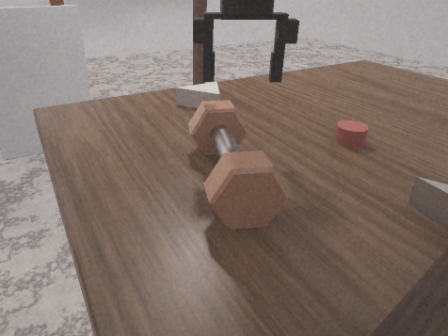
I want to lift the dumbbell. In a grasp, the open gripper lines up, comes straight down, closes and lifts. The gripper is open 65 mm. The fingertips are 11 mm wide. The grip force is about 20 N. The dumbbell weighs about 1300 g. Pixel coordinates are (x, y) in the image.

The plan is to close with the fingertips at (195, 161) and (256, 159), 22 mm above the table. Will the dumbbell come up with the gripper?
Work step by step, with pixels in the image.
Way in: clear.
The fingers overlap it by 20 mm from their tips.
Width at the pads: 24 mm
Once gripped, the pads press on it head-on.
Weight: about 1300 g
Center of mass: (229, 153), 0 mm horizontally from the middle of where it's gripped
The pads can hold that.
Answer: Yes
